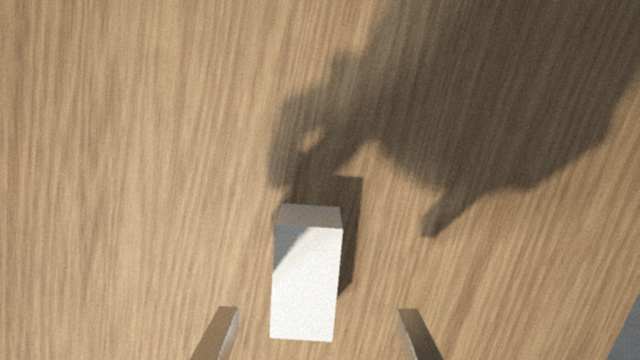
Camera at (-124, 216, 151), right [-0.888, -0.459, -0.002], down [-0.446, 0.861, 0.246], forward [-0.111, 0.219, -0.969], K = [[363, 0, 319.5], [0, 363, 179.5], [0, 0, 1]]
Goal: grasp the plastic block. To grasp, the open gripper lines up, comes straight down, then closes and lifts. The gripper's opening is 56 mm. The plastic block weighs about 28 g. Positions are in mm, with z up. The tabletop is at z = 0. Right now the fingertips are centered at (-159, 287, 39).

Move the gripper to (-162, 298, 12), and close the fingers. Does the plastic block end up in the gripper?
Yes.
